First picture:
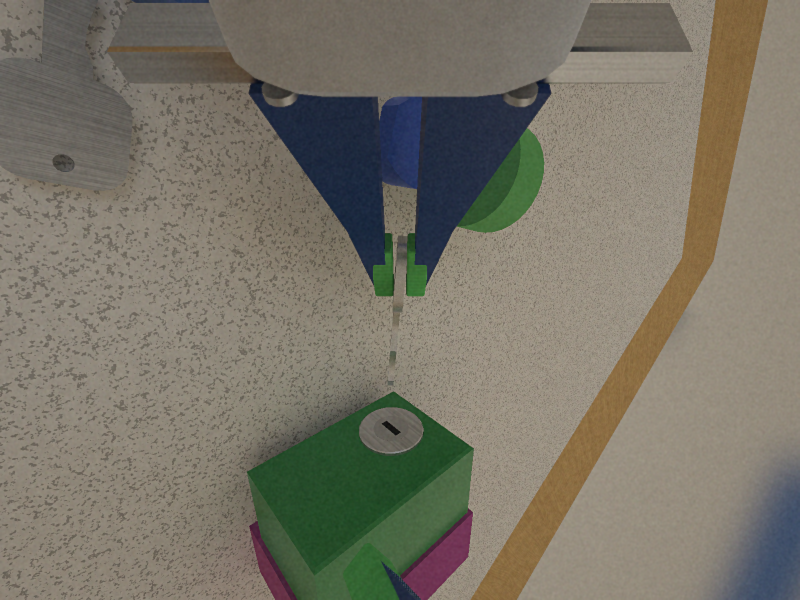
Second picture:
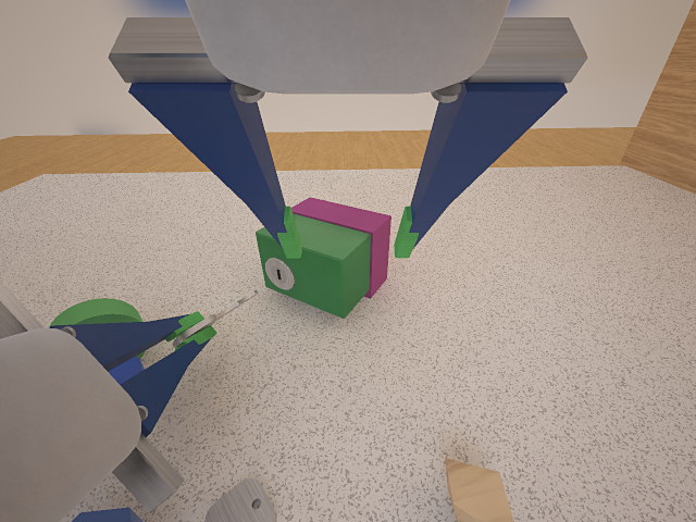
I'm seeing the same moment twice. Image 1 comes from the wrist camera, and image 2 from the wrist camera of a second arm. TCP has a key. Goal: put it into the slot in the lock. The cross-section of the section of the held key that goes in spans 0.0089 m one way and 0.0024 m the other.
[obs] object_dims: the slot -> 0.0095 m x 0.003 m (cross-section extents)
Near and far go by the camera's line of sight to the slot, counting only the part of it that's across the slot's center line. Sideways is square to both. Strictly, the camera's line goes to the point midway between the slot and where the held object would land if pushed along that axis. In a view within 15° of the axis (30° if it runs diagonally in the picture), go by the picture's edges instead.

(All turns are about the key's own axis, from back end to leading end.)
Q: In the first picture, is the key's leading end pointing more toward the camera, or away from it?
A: away
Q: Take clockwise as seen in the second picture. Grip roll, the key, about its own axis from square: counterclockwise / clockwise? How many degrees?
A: 0°
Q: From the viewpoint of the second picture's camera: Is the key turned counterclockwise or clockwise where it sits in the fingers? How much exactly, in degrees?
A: 0°
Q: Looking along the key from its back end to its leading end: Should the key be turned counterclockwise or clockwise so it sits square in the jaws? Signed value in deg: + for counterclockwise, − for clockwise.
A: 0
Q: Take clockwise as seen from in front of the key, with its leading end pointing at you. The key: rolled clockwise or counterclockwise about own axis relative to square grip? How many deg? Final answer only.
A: 0°
